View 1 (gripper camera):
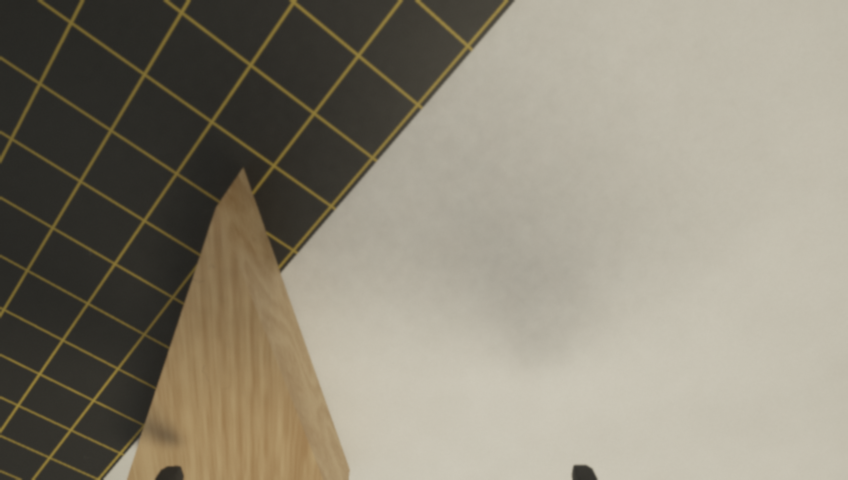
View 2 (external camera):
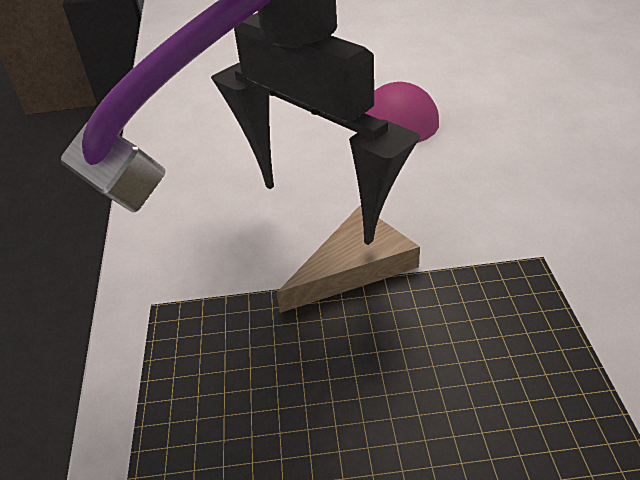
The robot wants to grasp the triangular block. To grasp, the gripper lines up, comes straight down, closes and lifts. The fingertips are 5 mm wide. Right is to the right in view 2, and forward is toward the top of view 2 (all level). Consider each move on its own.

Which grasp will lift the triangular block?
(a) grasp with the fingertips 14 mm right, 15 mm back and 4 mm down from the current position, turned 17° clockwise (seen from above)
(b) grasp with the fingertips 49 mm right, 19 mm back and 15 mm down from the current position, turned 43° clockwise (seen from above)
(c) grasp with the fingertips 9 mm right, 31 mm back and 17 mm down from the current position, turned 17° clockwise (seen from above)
(c)

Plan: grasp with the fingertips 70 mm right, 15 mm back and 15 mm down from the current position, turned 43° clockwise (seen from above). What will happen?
The fingers miss it, and close on air.

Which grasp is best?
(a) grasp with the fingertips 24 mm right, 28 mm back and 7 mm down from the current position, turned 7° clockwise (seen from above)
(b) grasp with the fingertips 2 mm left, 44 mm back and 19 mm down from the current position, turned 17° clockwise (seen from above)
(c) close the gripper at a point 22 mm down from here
(b)

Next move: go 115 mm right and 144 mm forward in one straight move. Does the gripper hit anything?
Yes.

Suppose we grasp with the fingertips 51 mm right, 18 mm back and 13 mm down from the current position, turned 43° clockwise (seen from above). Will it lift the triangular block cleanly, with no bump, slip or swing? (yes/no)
no

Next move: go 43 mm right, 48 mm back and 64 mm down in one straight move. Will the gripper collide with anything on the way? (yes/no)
yes

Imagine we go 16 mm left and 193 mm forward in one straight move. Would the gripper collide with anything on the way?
No.

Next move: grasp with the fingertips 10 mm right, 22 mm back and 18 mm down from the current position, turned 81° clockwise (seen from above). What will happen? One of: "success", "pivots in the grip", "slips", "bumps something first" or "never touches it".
bumps something first

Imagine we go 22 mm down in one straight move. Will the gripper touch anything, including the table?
Yes.
